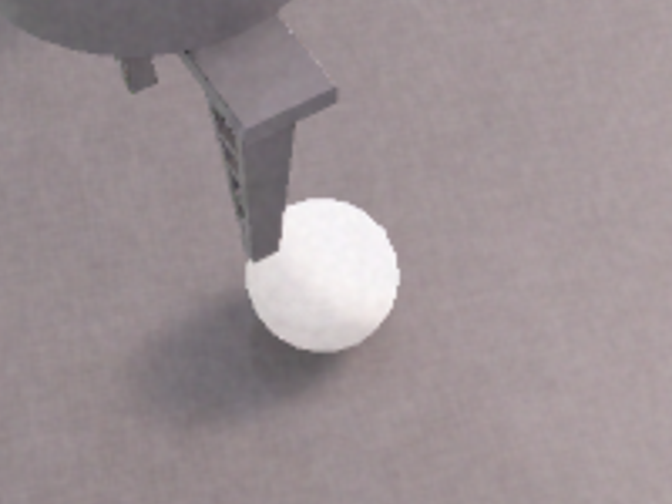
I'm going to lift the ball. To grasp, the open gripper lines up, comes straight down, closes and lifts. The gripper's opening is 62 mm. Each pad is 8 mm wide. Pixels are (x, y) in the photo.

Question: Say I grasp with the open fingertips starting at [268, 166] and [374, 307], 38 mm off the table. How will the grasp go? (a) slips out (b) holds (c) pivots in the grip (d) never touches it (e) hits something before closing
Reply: a
